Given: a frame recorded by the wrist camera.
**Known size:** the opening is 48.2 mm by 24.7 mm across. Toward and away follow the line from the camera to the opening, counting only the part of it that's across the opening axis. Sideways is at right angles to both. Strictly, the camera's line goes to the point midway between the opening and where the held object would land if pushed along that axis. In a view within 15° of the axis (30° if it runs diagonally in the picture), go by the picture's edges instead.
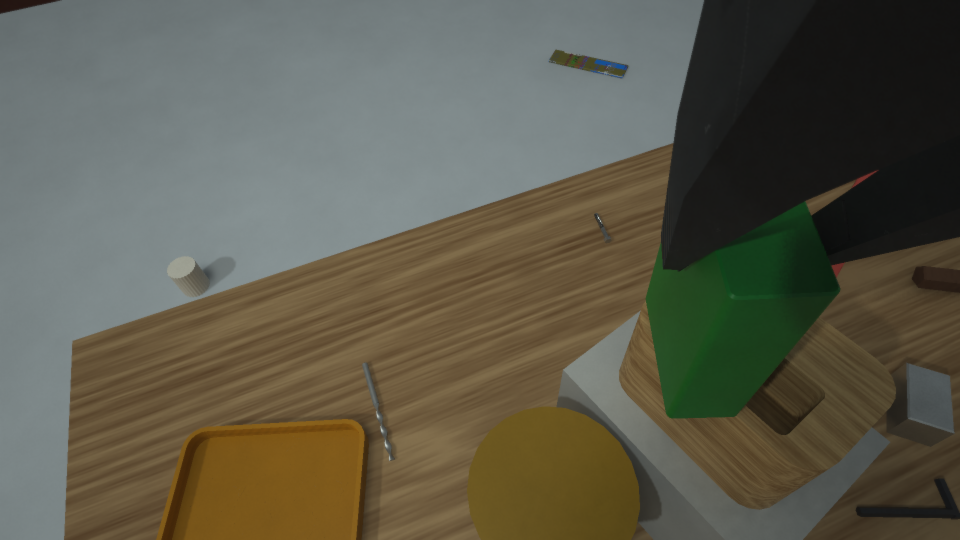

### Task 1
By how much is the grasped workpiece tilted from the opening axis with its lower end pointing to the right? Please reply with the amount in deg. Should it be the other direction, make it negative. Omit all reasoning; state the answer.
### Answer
1
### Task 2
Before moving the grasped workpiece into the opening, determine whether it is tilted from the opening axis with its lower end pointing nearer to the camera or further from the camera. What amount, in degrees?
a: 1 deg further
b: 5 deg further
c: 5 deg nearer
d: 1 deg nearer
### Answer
b
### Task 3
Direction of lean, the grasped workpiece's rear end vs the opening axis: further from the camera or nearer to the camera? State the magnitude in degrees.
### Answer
Nearer, 5 deg
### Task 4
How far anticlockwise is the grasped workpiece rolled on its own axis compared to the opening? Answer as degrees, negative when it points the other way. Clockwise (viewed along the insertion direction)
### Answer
-38
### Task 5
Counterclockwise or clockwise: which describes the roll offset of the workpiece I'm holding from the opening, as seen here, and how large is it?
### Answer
Clockwise, 38°.
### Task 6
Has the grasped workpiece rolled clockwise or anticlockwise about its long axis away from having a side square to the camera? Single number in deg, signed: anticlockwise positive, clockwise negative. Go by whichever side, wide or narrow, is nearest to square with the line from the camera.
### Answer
32
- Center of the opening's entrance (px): [744, 363]
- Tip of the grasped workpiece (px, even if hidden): [688, 352]
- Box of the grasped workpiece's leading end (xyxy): [646, 293, 736, 417]
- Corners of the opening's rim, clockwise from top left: [666, 334], [711, 298], [829, 393], [783, 439]
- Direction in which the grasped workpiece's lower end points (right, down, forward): [0.11, 0.54, 0.83]
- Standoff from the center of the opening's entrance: 6.3 mm
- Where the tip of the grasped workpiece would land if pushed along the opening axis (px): [683, 360]
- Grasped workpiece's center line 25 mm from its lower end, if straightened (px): [709, 313]
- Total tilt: 5 deg
